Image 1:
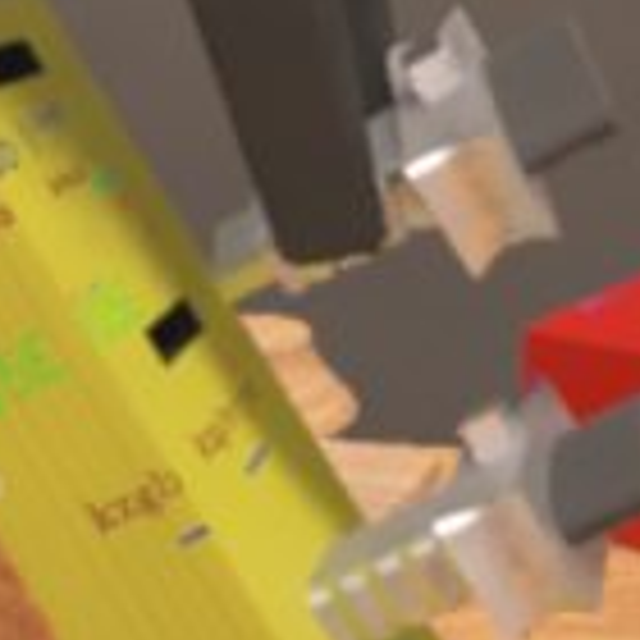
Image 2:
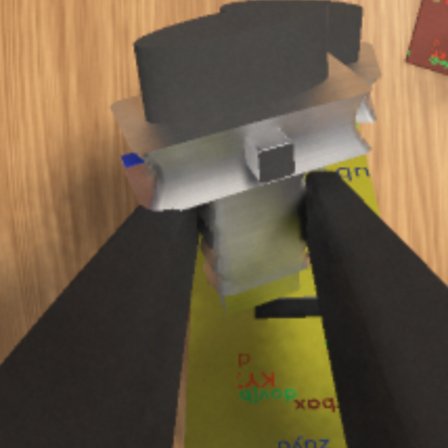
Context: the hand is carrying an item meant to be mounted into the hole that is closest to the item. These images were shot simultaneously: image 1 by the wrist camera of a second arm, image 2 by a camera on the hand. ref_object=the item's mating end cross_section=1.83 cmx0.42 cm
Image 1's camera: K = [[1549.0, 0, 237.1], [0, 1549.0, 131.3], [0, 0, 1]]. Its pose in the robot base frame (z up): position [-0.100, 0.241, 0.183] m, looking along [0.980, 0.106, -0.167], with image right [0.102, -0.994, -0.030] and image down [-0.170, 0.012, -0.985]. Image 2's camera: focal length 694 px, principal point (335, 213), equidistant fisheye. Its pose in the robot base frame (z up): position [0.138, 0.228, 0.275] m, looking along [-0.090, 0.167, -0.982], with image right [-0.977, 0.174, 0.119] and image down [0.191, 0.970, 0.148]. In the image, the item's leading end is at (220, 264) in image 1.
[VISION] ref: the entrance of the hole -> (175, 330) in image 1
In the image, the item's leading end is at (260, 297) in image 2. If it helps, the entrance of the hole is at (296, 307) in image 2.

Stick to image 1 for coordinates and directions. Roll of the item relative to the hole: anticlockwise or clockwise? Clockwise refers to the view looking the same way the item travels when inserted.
anticlockwise

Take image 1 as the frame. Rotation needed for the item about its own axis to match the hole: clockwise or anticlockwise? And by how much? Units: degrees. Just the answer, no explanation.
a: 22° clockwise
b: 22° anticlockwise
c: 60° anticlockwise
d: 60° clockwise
a

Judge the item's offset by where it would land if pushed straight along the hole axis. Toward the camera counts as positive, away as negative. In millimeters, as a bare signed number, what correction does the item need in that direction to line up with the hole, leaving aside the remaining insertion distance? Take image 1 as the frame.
8

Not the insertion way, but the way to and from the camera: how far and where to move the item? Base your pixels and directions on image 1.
8 mm closer to the camera

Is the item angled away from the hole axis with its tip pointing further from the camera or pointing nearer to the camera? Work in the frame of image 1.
nearer

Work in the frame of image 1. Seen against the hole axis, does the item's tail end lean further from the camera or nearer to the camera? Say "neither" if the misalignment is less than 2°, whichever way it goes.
further

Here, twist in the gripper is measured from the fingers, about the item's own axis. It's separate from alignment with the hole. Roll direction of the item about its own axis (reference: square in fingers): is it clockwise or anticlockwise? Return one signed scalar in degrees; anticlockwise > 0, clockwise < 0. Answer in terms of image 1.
22

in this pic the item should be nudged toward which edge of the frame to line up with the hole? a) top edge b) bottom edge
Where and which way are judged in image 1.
b

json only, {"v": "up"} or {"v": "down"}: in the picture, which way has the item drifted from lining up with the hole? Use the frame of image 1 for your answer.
{"v": "up"}

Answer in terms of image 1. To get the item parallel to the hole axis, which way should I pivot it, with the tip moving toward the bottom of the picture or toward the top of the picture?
down

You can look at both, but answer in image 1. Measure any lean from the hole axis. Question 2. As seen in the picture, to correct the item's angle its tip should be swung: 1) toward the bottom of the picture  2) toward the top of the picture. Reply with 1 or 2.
1
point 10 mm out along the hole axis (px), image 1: (225, 301)
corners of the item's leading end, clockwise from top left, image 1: (215, 228), (228, 245), (225, 302), (212, 284)
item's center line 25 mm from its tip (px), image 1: (353, 194)
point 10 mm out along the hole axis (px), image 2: (297, 278)
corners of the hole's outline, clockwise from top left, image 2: (254, 298), (336, 296), (339, 315), (255, 318)
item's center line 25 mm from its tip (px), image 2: (251, 211)
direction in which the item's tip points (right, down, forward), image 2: [0.01, 0.80, 0.61]
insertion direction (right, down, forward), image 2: [-0.06, 0.77, 0.64]
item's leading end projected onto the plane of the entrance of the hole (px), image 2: (261, 322)
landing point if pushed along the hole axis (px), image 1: (177, 289)

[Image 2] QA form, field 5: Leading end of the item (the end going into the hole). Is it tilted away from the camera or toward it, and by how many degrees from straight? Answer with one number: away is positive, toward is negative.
-3°
